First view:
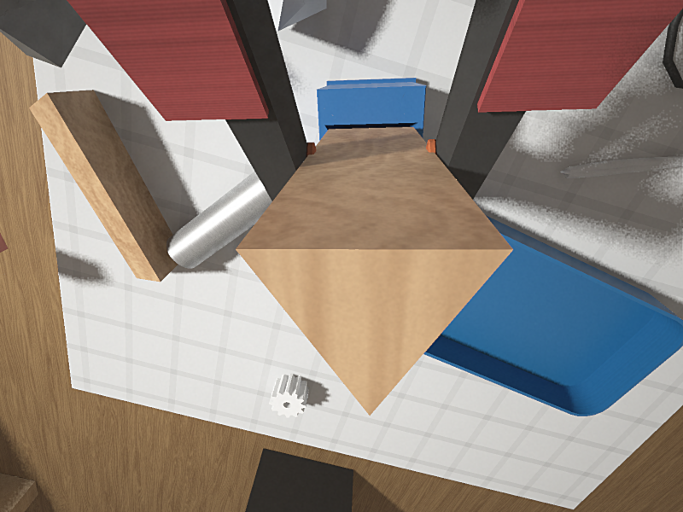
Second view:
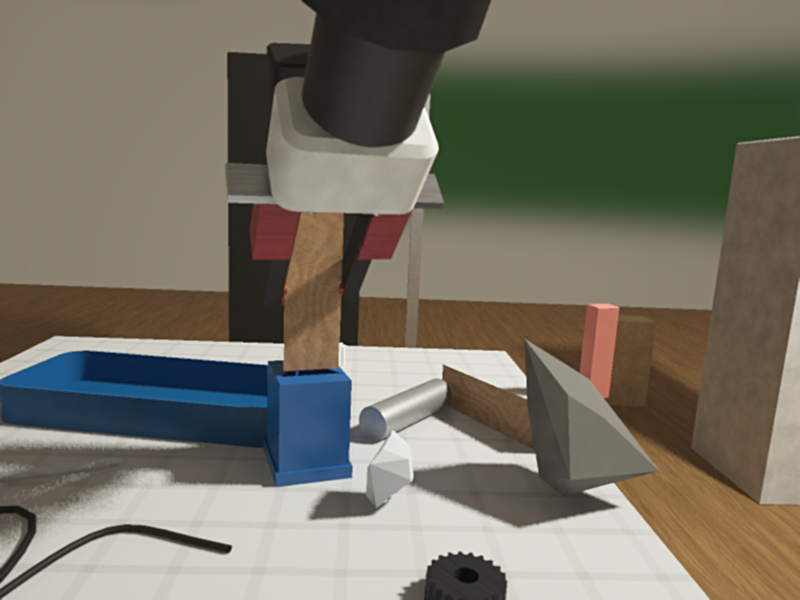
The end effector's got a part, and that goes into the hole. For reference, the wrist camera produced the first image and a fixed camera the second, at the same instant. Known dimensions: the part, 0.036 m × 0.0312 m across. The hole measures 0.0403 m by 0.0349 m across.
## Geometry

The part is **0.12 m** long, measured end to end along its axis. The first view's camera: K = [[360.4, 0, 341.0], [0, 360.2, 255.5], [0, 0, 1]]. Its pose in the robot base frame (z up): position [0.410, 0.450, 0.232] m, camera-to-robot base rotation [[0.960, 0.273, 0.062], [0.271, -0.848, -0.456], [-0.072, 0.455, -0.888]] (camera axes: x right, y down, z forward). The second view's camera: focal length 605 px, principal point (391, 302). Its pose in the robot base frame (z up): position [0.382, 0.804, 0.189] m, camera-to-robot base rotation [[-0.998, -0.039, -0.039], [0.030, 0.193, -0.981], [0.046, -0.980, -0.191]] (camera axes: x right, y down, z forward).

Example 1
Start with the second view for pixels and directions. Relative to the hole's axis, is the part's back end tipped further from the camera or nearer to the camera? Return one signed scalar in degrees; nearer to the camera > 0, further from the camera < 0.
0
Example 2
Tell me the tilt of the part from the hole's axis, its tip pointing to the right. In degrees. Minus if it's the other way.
0
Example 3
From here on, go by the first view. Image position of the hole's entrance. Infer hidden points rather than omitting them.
(370, 151)
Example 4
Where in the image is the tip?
(370, 153)
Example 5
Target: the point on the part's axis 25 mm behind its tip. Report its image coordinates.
(370, 165)
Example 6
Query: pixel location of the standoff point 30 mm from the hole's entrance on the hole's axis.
(370, 167)
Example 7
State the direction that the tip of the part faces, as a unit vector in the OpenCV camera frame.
[0.07, -0.45, 0.89]
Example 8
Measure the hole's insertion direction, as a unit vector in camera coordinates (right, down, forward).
[0.07, -0.45, 0.89]
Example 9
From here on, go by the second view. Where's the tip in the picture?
(308, 364)
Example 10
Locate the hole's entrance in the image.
(308, 369)
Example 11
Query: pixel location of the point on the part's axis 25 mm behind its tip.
(308, 327)
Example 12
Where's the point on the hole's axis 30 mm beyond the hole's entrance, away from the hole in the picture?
(308, 325)
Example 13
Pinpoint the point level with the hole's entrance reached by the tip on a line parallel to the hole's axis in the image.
(308, 369)
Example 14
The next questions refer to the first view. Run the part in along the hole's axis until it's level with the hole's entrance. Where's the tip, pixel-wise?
(370, 151)
